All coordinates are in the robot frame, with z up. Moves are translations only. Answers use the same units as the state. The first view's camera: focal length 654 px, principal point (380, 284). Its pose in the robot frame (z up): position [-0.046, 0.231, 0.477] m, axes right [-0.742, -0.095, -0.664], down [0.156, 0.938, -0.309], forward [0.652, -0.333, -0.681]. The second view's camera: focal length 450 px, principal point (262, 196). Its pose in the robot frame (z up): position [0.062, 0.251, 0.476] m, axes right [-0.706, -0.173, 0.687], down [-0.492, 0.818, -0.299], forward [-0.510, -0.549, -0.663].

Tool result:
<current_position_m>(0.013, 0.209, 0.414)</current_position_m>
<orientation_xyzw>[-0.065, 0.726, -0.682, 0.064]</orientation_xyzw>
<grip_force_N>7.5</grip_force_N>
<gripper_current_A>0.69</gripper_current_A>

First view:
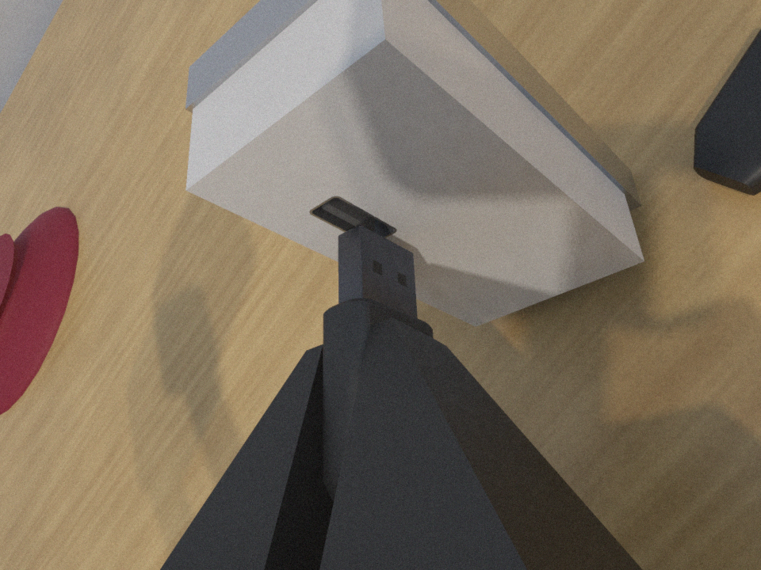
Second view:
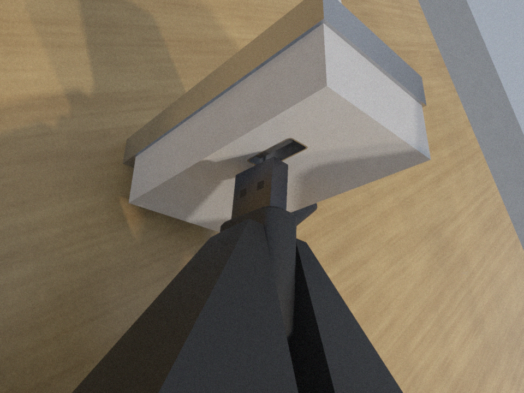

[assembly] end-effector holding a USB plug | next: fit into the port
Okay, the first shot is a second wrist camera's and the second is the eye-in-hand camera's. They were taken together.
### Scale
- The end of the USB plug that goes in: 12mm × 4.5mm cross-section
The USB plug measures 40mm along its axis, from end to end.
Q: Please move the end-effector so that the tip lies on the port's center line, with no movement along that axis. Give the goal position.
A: (0.013, 0.209, 0.419)
